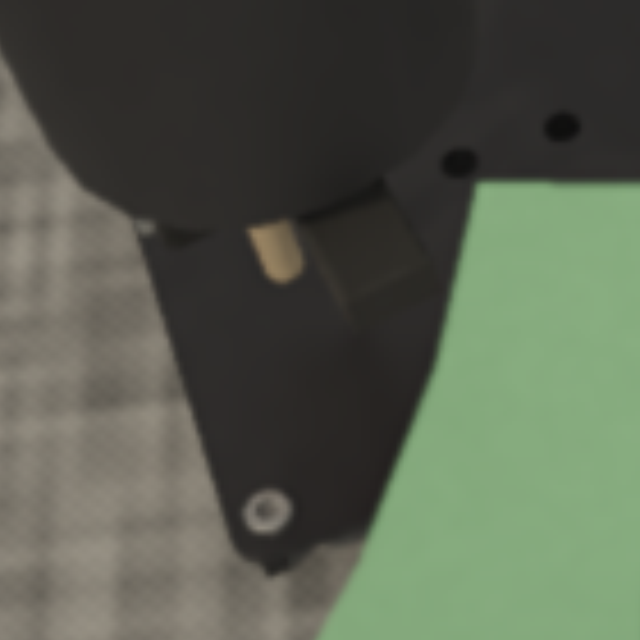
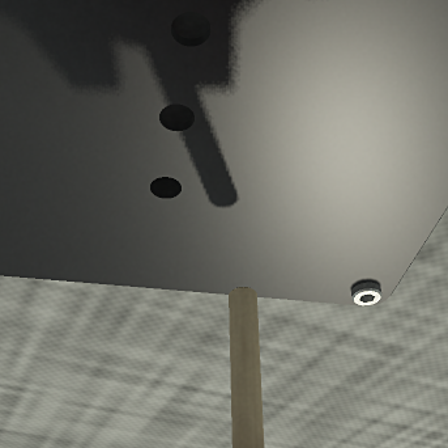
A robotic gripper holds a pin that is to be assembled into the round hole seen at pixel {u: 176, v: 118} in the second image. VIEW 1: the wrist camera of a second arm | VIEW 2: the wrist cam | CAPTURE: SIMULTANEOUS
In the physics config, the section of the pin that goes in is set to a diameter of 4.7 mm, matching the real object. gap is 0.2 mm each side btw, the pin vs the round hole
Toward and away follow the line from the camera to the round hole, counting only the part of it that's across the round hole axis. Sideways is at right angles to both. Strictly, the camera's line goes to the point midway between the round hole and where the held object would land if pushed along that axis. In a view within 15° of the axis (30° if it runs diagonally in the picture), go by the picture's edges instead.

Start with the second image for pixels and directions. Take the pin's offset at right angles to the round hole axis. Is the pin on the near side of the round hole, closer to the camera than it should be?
No
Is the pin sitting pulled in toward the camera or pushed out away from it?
Pushed out away from the camera, 27.9 mm.
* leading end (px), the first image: (285, 266)
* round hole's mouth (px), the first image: (459, 163)
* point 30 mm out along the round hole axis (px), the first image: (421, 27)
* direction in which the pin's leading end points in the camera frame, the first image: [0.03, 0.54, 0.84]
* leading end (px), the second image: (242, 293)
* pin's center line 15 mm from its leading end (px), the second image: (245, 373)
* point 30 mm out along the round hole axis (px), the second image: (173, 293)
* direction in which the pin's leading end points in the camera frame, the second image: [0.00, -0.85, 0.52]
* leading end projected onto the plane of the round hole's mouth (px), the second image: (240, 239)
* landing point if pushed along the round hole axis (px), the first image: (303, 312)
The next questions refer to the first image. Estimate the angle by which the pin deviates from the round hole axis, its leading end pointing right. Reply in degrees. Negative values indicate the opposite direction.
0
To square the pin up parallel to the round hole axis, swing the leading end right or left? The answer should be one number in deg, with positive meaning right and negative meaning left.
0
